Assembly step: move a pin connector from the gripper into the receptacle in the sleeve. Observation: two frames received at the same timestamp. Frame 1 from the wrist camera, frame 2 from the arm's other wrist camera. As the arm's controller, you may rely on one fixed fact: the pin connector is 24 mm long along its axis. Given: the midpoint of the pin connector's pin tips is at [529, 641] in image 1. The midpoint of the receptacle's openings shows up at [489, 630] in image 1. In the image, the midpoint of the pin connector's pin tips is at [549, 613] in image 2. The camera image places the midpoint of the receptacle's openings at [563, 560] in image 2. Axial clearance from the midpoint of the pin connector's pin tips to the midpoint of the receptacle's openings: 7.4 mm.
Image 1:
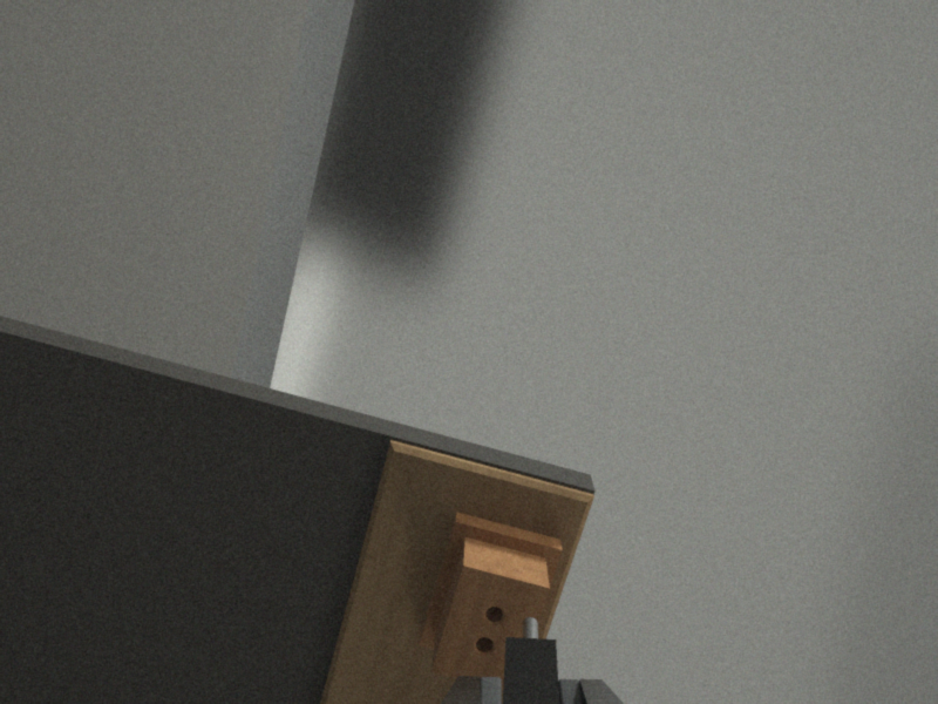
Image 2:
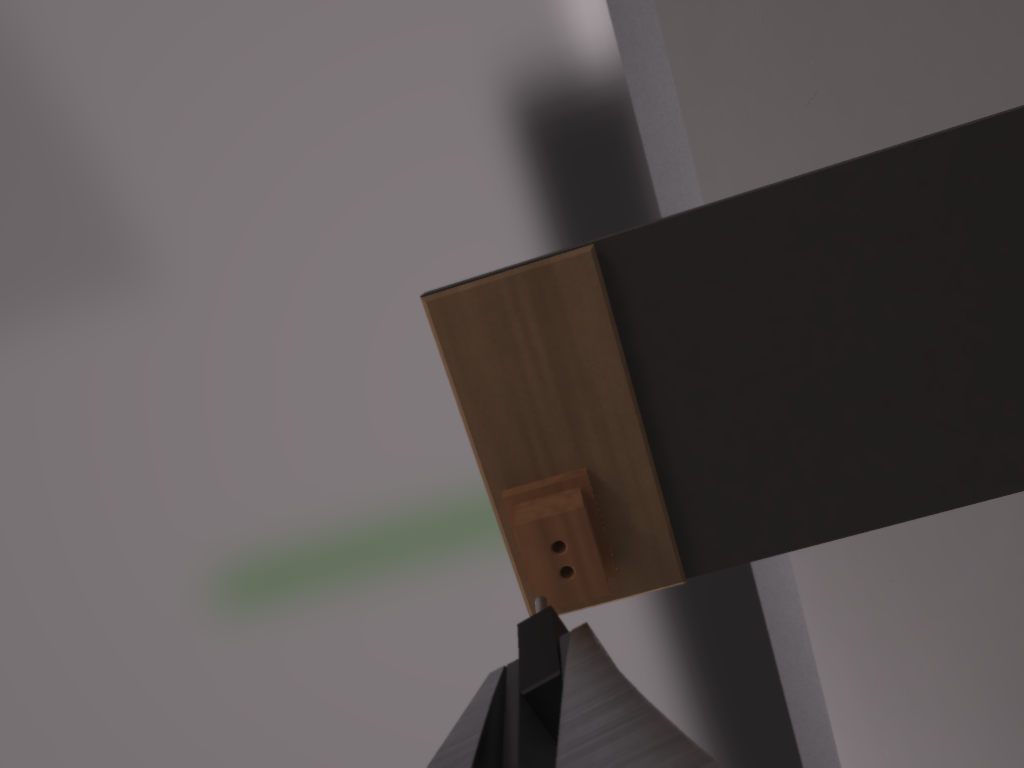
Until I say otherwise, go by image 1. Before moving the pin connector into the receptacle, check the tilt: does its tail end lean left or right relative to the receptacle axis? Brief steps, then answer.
Tip at [529, 641]
10 mm back along its center line: [529, 688]
If it were straight, that would be at [533, 689]
The difference has a component of 3.9 px left
At about 8.31 px/mm, that's 3.9 / 8.31 = 0.5 mm
Its tail end leans asin(0.5 / 10) = 3° that way, so its tip points right
Answer: left

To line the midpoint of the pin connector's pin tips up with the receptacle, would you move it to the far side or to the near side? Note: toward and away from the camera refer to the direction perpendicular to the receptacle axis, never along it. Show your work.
Image 1: tip at [529, 641], receptacle at [489, 630]
Image 2: tip at [549, 613], receptacle at [563, 560]
Let g be the gap along the axis, d the offset away from image 1's camera, and s the offset to the right in image 1
s ≈ 5.4 mm
In image 1 it looks 1.3 mm out along the axis: 0.54 g + 0.84 d - 0.03 s = 1.3
In image 2 it looks 8.2 mm out along the axis: 0.49 g - 0.76 d + 0.42 s = 8.2
Solving: g = 7.4 mm, d = -3.0 mm
Answer: far side

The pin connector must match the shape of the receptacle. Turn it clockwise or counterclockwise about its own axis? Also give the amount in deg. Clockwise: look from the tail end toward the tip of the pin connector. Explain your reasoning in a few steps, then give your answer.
Across its tip, its midline runs from [522, 640] to [536, 641]
Matched to the receptacle, that would run from [522, 639] to [536, 643]
So it's rolled about 15° counterclockwise
Answer: clockwise, 15°

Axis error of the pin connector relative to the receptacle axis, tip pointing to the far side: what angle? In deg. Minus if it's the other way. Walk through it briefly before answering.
If it were straight, the pin connector would be seen about 33° from end-on
It's seen about 33° from end-on
Its tail end leans 33 - 33 = 0°
Answer: 0

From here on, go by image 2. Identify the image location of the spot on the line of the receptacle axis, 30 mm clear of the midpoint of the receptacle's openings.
[575, 675]

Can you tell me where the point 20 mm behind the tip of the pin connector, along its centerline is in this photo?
[559, 694]

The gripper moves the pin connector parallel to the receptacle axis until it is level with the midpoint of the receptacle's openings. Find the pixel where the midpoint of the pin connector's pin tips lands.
[547, 588]

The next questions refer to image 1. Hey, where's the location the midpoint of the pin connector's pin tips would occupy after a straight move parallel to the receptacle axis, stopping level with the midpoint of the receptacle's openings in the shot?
[526, 610]
